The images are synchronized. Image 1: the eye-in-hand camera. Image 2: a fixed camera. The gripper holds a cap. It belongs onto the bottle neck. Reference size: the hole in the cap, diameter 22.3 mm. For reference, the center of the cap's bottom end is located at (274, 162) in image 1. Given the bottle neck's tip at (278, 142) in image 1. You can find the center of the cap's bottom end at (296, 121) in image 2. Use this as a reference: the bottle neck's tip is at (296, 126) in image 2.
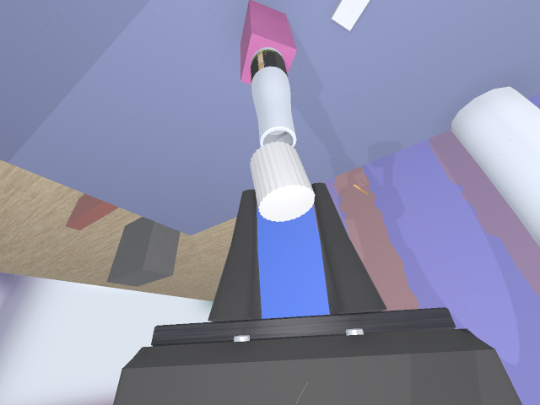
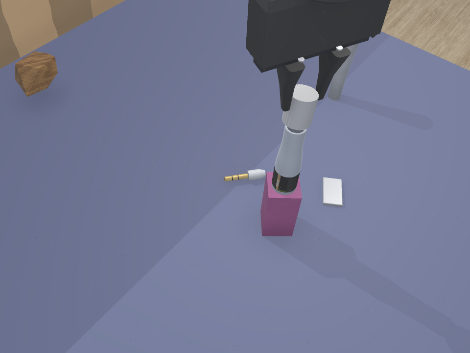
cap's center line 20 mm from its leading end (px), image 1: (282, 189)
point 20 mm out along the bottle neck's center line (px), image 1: (282, 169)
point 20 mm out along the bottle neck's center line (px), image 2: (299, 110)
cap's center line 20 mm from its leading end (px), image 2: (301, 102)
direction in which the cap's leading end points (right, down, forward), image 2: [-0.12, 0.72, 0.68]
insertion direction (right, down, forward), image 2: [-0.05, 0.63, 0.77]
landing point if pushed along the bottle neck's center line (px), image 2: (294, 129)
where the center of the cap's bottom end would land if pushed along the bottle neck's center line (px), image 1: (272, 147)
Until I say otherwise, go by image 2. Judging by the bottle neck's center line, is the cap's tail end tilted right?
yes
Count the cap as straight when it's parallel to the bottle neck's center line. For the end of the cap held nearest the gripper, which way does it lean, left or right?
right
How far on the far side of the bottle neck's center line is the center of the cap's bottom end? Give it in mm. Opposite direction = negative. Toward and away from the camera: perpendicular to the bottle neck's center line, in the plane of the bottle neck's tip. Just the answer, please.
-4.8
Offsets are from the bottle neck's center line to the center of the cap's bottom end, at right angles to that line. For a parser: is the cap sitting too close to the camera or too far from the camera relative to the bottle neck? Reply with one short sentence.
It is too close to the camera.
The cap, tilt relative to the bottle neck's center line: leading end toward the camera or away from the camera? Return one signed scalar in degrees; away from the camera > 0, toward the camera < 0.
-8
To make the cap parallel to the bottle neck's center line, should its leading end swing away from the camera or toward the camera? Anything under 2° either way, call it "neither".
away
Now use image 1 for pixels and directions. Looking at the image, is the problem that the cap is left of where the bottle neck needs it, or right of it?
It's left of it.
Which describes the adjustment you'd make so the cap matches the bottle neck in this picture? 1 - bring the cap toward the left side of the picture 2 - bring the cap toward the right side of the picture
2
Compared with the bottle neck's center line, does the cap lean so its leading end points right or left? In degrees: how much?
7° left
